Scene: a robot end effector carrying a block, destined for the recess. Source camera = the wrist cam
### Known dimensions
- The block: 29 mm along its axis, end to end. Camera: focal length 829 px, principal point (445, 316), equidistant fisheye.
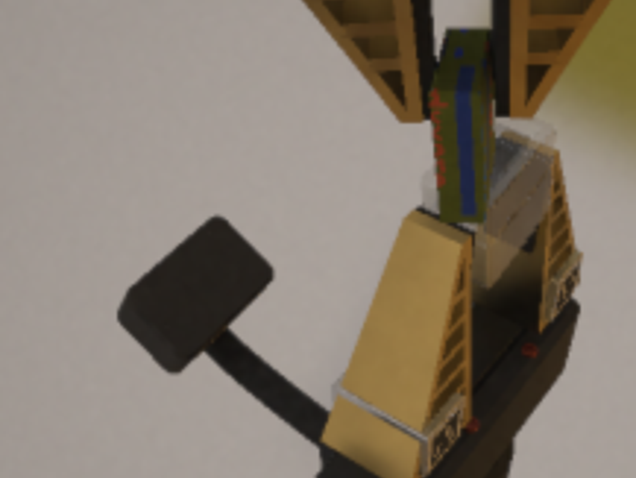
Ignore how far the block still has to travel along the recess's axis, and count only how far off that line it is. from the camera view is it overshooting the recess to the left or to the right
to the left
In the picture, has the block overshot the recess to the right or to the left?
It has overshot to the left.
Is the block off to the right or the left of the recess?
It's off to the left.
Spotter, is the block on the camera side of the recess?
Yes
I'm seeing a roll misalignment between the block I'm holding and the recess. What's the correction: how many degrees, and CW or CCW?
26° CW
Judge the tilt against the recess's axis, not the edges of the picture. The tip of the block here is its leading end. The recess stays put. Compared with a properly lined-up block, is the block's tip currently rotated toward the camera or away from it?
The tip is rotated 6° toward the camera.
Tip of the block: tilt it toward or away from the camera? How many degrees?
Away, 6°
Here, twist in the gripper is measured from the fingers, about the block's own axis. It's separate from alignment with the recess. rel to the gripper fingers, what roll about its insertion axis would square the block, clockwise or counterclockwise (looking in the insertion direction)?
counterclockwise
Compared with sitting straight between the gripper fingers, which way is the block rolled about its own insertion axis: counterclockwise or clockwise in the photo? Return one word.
clockwise
